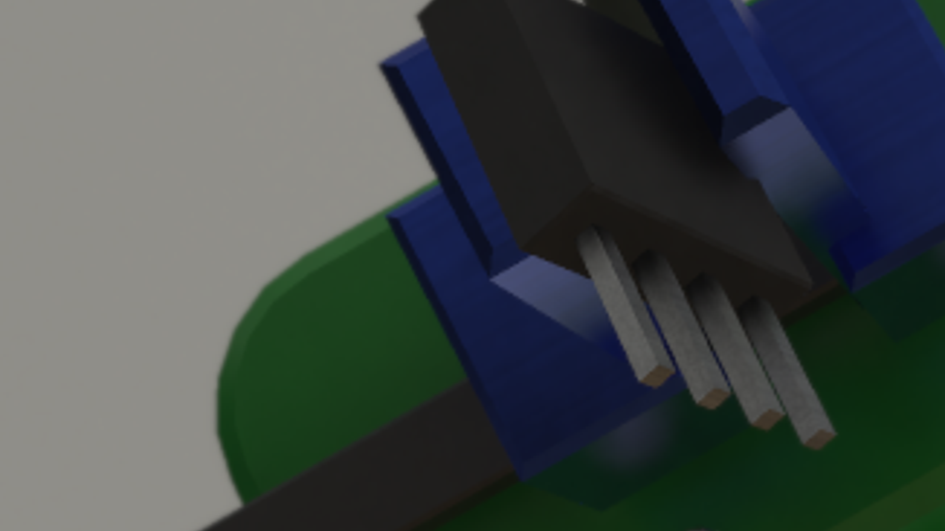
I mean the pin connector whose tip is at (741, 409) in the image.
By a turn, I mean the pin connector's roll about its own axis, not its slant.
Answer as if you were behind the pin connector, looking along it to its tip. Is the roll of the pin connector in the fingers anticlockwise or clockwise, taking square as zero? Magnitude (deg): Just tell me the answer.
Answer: clockwise, 20°
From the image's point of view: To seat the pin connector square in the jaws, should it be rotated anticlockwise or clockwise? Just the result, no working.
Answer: clockwise
